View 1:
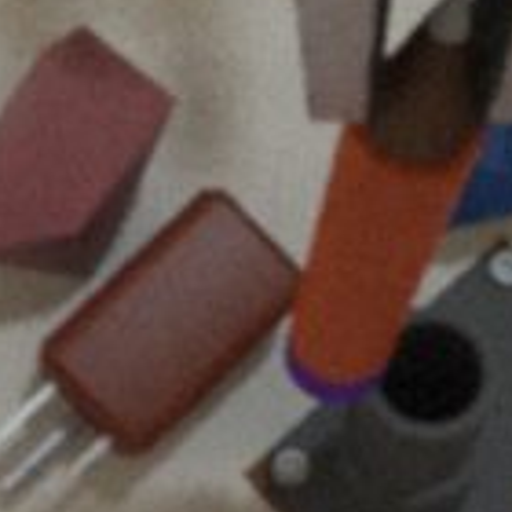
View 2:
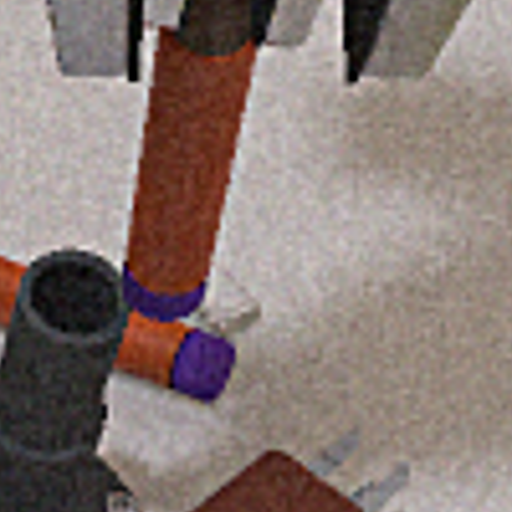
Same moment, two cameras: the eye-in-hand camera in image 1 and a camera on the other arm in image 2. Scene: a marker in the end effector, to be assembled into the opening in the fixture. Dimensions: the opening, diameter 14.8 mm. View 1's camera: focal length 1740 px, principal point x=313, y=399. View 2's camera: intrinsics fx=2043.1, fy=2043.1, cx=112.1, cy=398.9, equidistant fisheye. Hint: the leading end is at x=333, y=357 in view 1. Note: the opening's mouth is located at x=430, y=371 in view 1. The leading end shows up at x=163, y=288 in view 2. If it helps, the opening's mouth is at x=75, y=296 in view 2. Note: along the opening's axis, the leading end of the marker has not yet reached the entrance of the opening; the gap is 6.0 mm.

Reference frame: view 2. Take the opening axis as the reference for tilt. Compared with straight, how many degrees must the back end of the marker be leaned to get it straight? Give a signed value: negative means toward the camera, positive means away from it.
+5°
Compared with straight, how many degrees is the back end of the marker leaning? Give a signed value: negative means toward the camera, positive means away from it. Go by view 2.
-5°
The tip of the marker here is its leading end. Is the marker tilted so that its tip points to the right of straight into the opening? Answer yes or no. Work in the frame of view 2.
yes
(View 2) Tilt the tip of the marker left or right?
Left
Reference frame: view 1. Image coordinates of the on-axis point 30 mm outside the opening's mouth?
x=445, y=307
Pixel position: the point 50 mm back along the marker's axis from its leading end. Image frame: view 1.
x=386, y=204
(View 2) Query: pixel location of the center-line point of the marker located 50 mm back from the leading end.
x=194, y=112
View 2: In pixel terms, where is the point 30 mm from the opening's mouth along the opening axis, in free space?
x=107, y=189
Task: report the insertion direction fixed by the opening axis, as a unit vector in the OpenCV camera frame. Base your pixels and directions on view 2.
[-0.18, 0.52, 0.84]
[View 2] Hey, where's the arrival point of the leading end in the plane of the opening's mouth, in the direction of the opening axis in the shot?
x=155, y=308
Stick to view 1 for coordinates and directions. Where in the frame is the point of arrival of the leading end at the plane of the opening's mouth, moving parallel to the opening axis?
x=333, y=369
